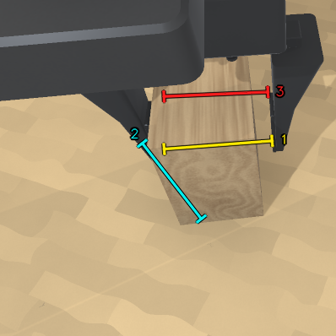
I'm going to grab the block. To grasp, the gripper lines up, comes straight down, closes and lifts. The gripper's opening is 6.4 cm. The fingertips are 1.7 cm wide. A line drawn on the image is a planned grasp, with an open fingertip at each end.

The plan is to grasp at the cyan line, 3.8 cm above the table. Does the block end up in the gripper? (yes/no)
no
